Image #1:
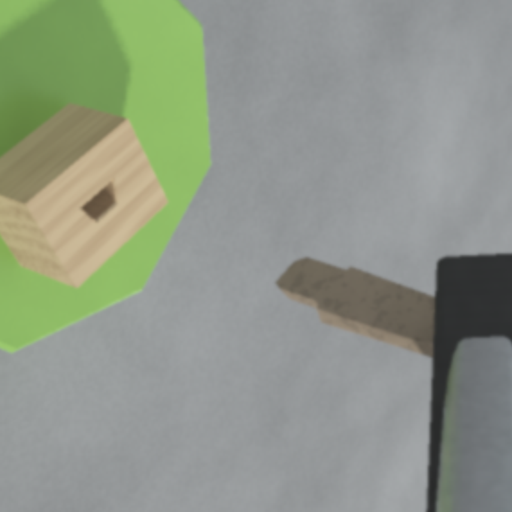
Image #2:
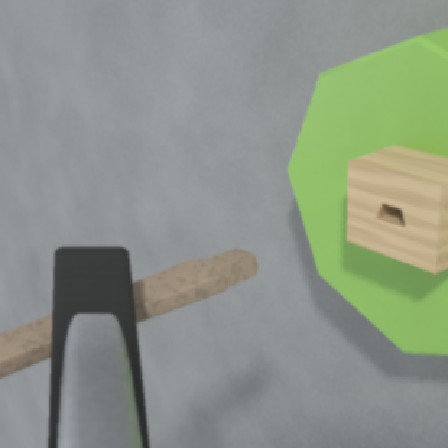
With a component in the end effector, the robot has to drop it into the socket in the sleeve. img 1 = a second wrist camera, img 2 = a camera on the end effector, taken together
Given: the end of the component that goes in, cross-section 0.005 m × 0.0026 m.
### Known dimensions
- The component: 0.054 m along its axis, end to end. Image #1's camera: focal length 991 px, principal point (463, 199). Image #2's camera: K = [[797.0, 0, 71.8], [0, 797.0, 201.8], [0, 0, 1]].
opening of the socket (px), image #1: (102, 203)
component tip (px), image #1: (286, 277)
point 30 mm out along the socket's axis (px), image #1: (294, 266)
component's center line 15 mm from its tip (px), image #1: (400, 315)
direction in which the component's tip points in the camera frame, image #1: [-0.86, -0.22, 0.47]
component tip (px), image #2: (249, 258)
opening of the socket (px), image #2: (390, 215)
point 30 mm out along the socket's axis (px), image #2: (239, 276)
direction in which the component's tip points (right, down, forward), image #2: [0.86, -0.26, 0.44]
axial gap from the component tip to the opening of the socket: 28.2 mm
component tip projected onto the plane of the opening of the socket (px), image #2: (391, 202)
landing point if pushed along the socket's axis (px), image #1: (109, 217)
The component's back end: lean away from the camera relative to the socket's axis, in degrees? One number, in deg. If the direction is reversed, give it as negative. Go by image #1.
0
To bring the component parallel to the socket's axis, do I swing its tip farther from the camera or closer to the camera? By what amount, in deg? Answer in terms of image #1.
0 deg
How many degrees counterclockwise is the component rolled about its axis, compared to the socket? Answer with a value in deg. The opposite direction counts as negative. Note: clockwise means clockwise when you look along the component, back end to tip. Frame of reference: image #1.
-1
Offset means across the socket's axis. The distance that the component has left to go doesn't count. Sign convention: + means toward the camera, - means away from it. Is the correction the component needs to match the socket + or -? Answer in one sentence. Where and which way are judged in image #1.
The correction is +.
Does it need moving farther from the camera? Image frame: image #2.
Yes.
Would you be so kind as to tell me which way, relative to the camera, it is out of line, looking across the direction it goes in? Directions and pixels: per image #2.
Toward the camera
